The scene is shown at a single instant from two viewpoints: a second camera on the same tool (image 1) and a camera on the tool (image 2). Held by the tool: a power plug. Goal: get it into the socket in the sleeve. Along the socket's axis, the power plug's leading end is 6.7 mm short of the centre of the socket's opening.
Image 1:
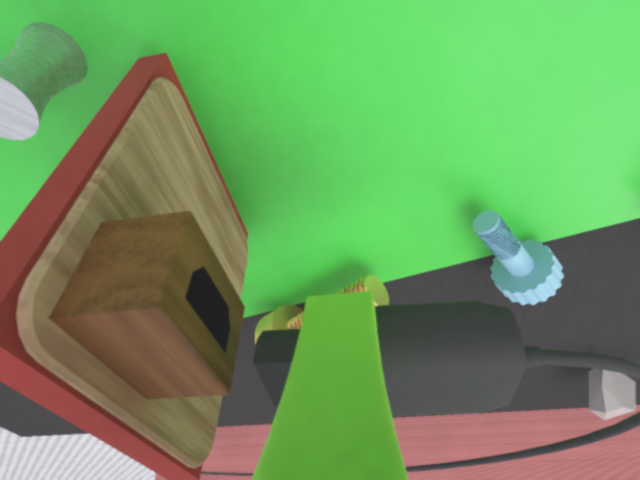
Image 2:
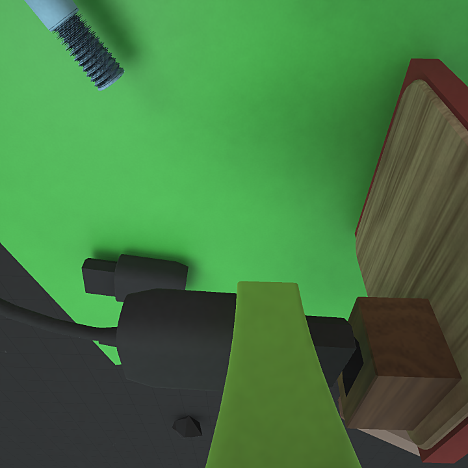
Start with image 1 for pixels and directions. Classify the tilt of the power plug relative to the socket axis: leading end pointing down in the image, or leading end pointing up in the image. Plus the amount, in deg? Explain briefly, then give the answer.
Leading end at [266, 366]
30 mm back along its center line: [415, 360]
If it were straight, that would be at [415, 356]
The difference has a component of 5.1 px down in the image
At about 5.32 px/mm, that's 5.1 / 5.32 = 1.0 mm
Its rear end leans asin(1.0 / 30) = 2° that way, so its leading end points up in the image
So: Up, 2°
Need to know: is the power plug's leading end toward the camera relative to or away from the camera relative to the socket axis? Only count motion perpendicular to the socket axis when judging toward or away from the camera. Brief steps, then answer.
Image 1: leading end at [266, 366], socket at [212, 307]
Image 2: leading end at [340, 350], socket at [350, 364]
Let g be the gap along the axis, d the offset away from image 1's camera, and s the offset downward in image 1
s ≈ 12.2 mm
In image 1 it looks 10.1 mm out along the axis: 0.91 g + 0.41 d - 0.03 s = 10.1
In image 2 it looks -2.9 mm across the axis (down is positive): -0.86 d + 0.52 s = -2.9
Solving: g = 6.7 mm, d = 10.7 mm
So: Away
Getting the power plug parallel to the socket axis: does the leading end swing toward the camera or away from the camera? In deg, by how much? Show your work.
If it were straight, the power plug would be seen about 73° from end-on
It's seen about 76° from end-on
Its rear end leans 76 - 73 = 3° away from the camera, so its leading end points toward the camera
So: Away, 3°
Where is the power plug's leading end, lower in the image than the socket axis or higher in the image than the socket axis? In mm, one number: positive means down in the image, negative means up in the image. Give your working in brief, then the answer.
Leading end at [266, 366], socket at [212, 307]
Gap along the axis ≈ 6.7 mm
Pushed straight in, it lands at [235, 368]
Its miss has a component of 63.1 px down in the image
Scale that way ≈ 5.17 px/mm
Offset = 63.1 / 5.17 = 12.2 mm
So: 12.2
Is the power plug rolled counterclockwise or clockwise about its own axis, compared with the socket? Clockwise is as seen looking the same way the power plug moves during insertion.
Clockwise
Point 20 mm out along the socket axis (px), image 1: [315, 297]
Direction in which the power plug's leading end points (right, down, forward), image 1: [-0.99, 0.07, 0.11]
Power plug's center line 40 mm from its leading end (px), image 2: [161, 339]
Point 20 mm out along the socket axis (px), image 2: [274, 362]
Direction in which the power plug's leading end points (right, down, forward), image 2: [1.00, 0.07, 0.03]
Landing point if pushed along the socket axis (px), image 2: [370, 351]
